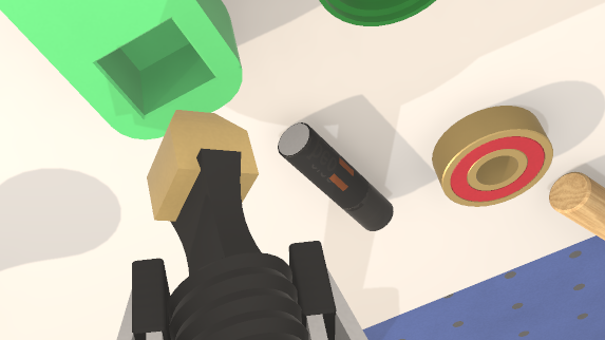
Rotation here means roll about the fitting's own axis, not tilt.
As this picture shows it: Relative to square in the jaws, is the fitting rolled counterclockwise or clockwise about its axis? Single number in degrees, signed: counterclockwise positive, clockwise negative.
-24

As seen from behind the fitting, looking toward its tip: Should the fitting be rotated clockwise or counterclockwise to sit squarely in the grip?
Counterclockwise
